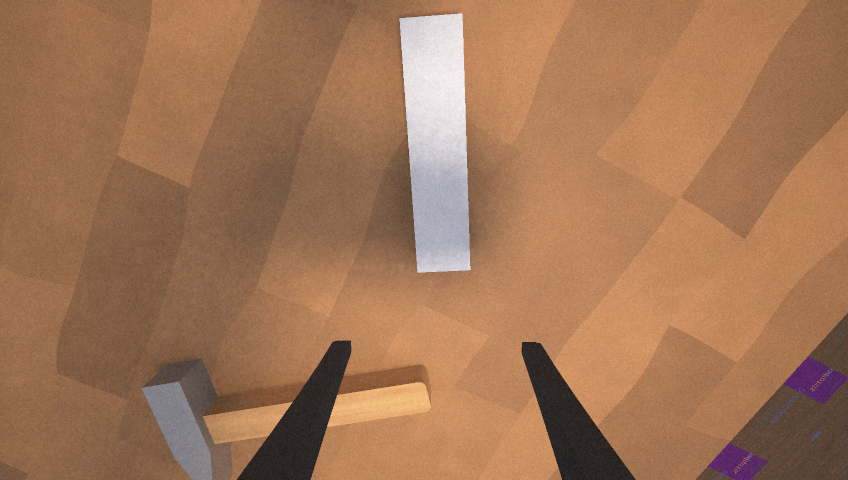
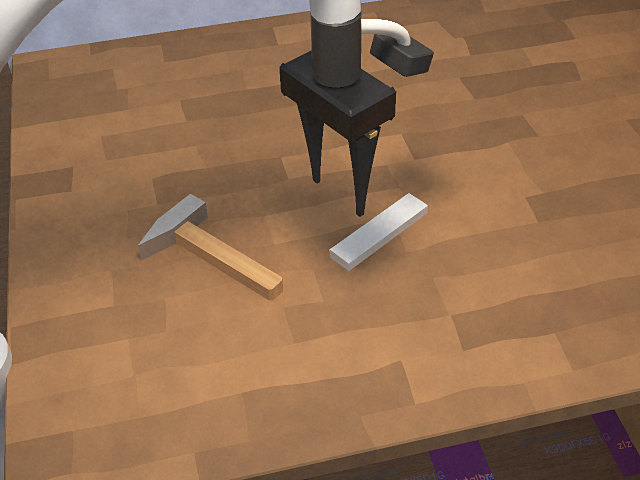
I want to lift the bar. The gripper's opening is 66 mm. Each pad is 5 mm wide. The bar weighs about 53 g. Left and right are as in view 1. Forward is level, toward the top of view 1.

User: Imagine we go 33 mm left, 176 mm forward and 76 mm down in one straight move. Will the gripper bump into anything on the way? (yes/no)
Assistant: no
